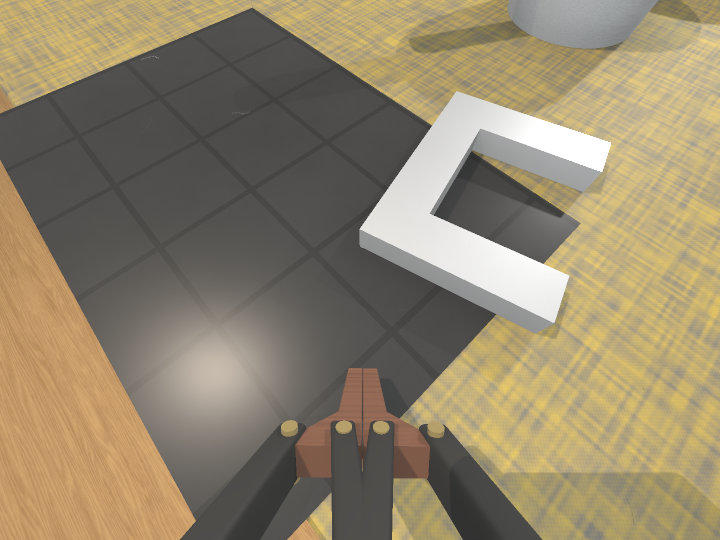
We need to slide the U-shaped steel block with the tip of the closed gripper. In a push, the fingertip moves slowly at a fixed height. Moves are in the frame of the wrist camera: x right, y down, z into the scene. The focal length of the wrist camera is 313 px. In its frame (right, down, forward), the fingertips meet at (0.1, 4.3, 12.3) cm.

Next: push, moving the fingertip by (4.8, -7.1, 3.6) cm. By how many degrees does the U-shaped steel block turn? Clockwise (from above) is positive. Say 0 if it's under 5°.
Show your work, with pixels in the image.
The push goes from (362, 380) to (456, 214).
In the image, it goes mostly up.
The center of mass is at (473, 186).
The push's line passes through the center of mass.
Pushing up, through the center of mass, slides it with almost no turn.
Answer: 0
